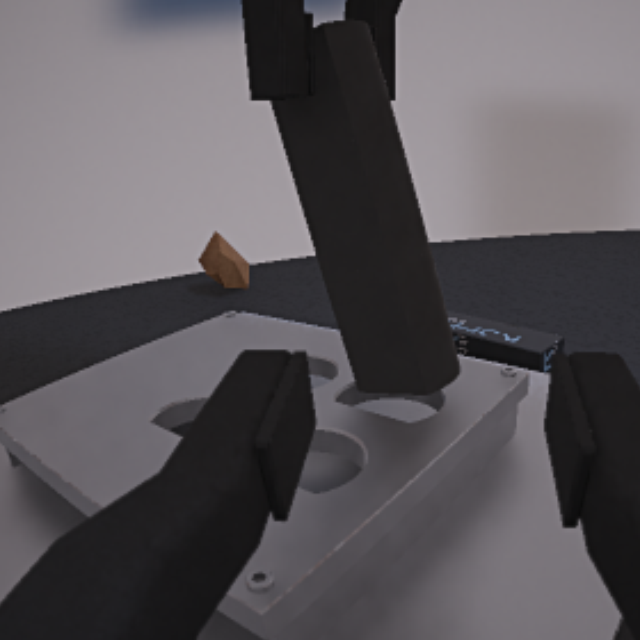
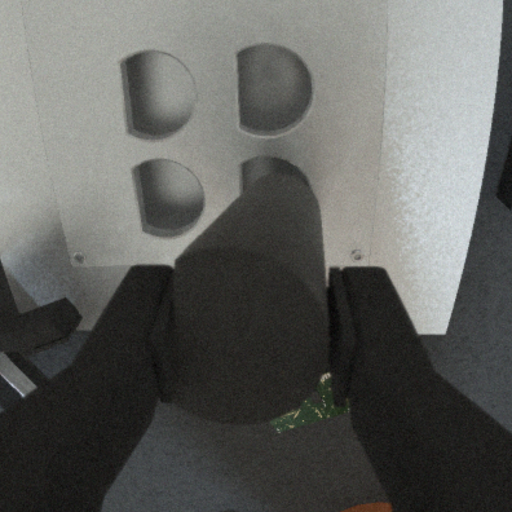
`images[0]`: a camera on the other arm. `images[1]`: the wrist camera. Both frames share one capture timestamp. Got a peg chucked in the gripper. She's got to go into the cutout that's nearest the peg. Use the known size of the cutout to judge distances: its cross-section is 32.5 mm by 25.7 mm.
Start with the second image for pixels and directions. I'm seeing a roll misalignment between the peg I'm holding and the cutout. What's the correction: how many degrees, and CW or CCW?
4° CCW
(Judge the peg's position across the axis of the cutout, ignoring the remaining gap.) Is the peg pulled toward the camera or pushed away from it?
pushed
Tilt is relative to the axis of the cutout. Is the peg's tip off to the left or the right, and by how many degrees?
The right, 5°
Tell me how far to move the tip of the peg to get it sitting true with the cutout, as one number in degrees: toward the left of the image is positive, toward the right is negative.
5°
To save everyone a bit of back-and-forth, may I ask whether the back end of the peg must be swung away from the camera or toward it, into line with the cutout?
Away
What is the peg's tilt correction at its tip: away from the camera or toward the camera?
The tip needs 14° toward the camera.
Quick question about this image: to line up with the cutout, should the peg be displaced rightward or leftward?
It should be displaced leftward.
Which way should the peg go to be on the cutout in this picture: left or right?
left
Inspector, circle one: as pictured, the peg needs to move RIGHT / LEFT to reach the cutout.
Left
